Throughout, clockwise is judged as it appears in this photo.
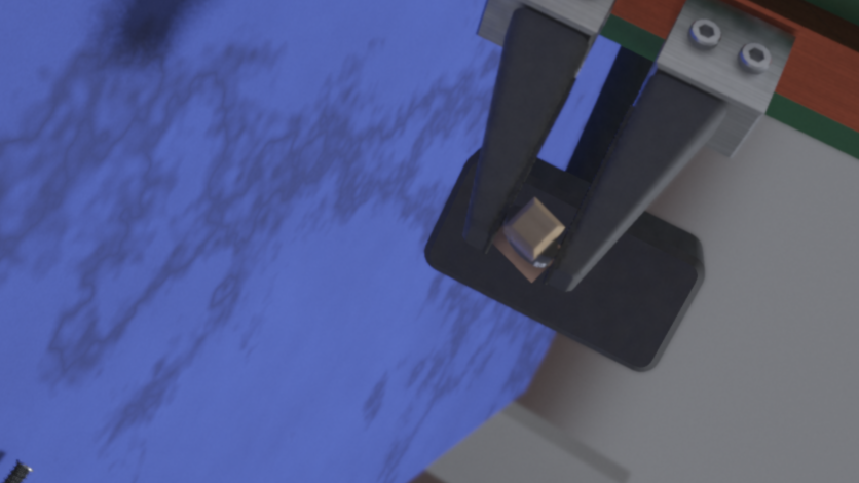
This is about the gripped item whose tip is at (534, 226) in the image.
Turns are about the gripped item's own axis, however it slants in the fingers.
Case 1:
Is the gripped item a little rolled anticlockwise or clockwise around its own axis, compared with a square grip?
Clockwise

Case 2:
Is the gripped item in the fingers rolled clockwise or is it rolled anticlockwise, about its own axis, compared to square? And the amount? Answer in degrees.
19° clockwise
